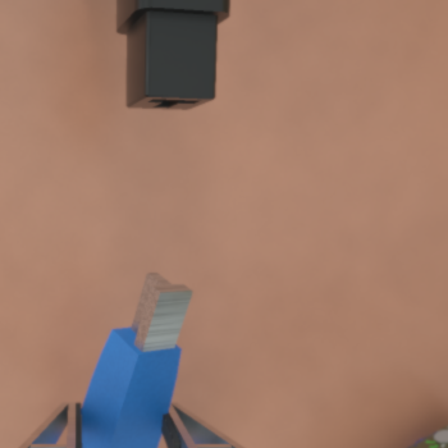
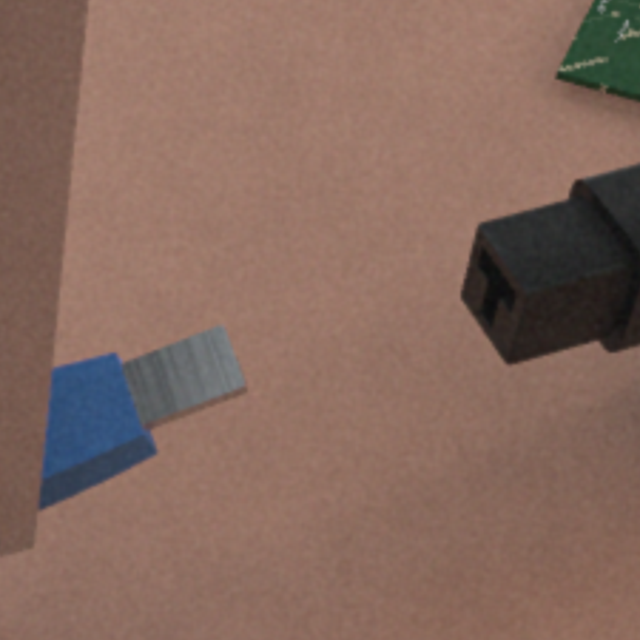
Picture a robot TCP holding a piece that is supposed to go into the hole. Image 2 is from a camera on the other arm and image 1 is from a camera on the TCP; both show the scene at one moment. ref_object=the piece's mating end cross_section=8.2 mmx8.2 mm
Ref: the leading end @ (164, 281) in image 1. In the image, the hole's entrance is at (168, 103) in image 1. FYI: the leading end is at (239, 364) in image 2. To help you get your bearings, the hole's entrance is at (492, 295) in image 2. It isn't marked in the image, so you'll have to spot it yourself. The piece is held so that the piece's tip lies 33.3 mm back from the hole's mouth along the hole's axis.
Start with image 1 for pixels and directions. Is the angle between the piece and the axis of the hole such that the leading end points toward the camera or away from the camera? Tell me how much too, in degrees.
Toward, 16°
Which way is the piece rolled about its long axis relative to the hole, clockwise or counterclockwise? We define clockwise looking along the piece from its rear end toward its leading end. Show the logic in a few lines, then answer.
Across its leading end, its midline runs from (148, 282) to (179, 281)
Matched to the hole, that would run from (145, 279) to (182, 284)
So it's rolled about 20° clockwise
So: Clockwise
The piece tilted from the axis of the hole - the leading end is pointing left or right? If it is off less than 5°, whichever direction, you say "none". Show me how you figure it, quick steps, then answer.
Leading end at (164, 281)
30 mm back along its center line: (126, 405)
If it were straight, that would be at (161, 430)
The difference has a component of 36.4 px left
At about 4.84 px/mm, that's 36.4 / 4.84 = 7.5 mm
Its rear end leans asin(7.5 / 30) = 14° that way, so its leading end points right
So: Right
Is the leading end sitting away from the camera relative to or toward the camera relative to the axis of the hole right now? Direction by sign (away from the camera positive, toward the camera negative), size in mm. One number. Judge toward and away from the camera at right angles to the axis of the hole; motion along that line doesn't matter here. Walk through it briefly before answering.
Image 1: leading end at (164, 281), hole at (168, 103)
Image 2: leading end at (239, 364), hole at (492, 295)
Let g be the gap along the axis, d the offset away from image 1's camera, and s the offset to the right in image 1
s ≈ -0.2 mm
In image 1 it looks 32.9 mm out along the axis: 0.99 g + 0.15 d = 32.9
In image 2 it looks -0.1 mm across the axis (down is positive): 0.86 d + 0.51 s = -0.1
Solving: g = 33.2 mm, d = 0.0 mm
So: 0.0
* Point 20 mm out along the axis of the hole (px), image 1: (166, 212)
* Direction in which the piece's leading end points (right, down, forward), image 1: [0.21, -0.88, -0.43]
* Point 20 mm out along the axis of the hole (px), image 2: (341, 336)
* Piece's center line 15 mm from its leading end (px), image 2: (122, 409)
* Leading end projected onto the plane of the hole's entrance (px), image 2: (491, 295)
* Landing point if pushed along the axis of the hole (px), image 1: (167, 103)
